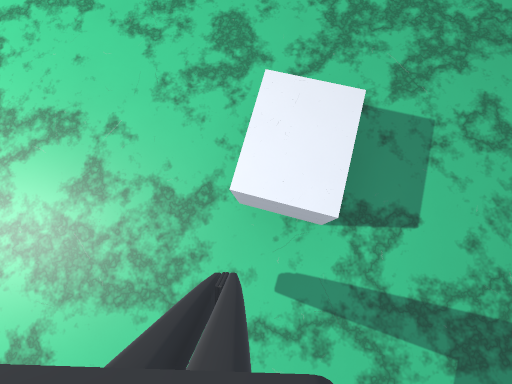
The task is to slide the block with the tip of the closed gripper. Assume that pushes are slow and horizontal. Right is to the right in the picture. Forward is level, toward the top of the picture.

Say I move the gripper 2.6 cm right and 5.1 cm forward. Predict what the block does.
It slides along with almost no turn.

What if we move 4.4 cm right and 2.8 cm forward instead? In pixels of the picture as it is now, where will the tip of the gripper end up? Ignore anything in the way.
(309, 228)

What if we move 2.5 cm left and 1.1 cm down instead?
(185, 279)

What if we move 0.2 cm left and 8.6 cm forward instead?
(226, 127)
